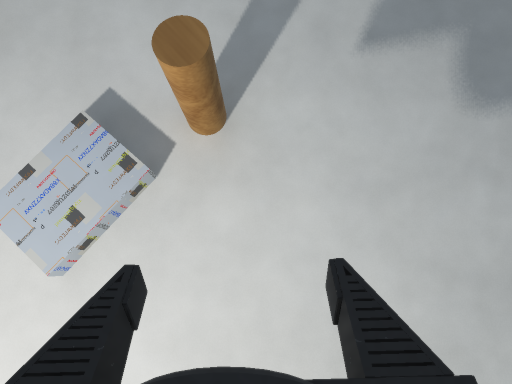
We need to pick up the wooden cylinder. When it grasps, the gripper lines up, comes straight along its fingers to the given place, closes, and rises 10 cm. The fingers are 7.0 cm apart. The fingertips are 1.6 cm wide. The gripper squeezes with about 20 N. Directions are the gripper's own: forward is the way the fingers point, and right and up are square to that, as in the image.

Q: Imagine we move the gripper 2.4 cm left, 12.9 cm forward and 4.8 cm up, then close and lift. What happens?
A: It's held firmly, and lifts cleanly.

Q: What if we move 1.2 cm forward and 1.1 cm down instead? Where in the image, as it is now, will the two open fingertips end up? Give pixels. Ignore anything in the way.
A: (155, 272) and (319, 267)

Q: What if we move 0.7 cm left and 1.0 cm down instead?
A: (131, 294) and (306, 289)

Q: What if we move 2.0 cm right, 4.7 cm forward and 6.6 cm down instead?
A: (220, 286) and (338, 282)

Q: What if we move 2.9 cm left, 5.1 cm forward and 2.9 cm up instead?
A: (90, 146) and (248, 141)
